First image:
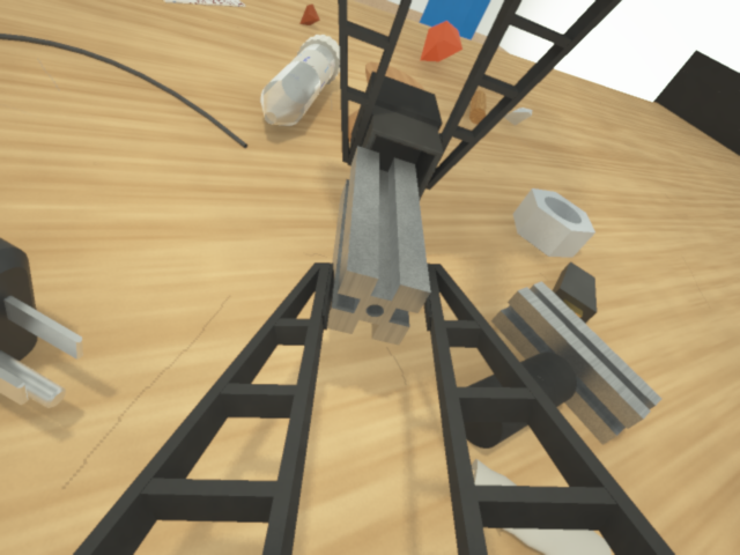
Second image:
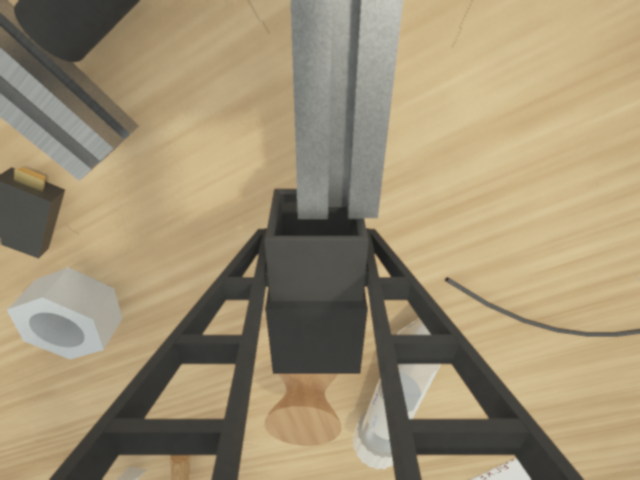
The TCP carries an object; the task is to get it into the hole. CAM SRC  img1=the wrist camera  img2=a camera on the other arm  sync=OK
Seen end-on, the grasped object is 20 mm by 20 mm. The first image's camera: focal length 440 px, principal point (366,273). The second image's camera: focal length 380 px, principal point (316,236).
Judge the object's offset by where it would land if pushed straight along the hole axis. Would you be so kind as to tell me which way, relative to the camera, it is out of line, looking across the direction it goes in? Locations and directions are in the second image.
Away from the camera
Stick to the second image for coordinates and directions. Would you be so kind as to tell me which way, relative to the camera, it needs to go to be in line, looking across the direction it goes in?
Toward the camera
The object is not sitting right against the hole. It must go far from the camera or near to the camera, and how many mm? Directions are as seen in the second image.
Near to the camera, by 3.8 mm.
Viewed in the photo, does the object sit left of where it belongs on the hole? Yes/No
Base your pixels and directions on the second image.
No
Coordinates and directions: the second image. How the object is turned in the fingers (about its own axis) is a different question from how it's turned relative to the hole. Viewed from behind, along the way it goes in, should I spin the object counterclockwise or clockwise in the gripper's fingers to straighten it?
counterclockwise
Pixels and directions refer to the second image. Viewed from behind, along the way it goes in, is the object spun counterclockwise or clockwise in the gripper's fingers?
clockwise
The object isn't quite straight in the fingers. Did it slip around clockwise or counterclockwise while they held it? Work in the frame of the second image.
It slipped around clockwise, 19 degrees.
